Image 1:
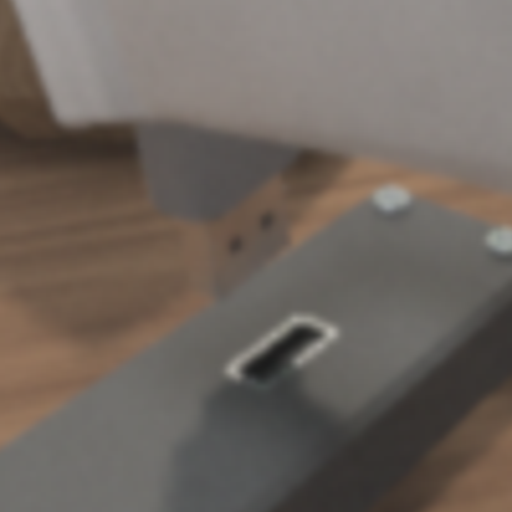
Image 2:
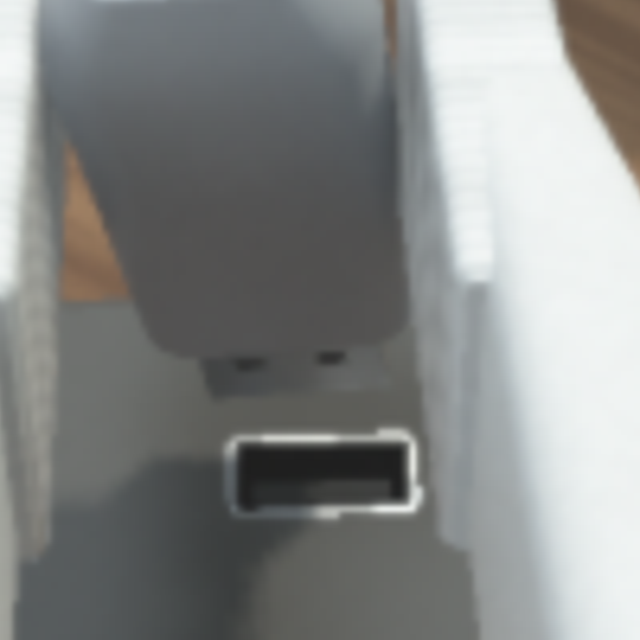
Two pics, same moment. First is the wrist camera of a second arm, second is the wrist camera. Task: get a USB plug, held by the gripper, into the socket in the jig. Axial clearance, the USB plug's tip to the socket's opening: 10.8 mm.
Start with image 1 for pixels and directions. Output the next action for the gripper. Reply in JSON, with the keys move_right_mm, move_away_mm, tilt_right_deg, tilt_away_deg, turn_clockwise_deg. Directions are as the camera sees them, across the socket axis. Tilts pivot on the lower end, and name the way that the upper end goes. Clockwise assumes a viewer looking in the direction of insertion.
{"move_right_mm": 3.9, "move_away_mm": -1.4, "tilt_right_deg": 4, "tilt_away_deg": 5, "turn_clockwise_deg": 0}

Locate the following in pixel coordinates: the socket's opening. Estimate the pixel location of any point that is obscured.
(283, 351)

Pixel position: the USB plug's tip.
(242, 267)

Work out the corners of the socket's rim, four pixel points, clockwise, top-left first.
(230, 370), (300, 318), (333, 332), (264, 386)

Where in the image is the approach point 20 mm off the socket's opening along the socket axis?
(274, 199)

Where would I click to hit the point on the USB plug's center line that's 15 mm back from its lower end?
(223, 154)

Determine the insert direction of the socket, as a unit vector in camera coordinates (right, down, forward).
[-0.01, 0.84, 0.54]

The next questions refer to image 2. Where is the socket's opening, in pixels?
(322, 474)

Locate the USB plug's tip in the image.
(298, 362)

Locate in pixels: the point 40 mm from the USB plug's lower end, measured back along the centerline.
(219, 60)

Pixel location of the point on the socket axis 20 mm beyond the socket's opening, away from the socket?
(328, 360)

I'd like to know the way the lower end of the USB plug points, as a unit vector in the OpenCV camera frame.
[0.14, 0.57, 0.81]

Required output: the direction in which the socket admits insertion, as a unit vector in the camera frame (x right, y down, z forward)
[0.02, 0.57, 0.82]

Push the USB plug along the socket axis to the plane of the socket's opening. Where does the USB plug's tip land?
(296, 423)

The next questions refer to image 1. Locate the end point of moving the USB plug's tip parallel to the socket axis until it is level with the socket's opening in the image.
(248, 346)

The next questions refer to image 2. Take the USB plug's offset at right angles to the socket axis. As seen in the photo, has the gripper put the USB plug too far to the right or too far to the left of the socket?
It has put it too far to the left.

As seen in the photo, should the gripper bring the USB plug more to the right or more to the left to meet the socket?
It should bring it more to the right.
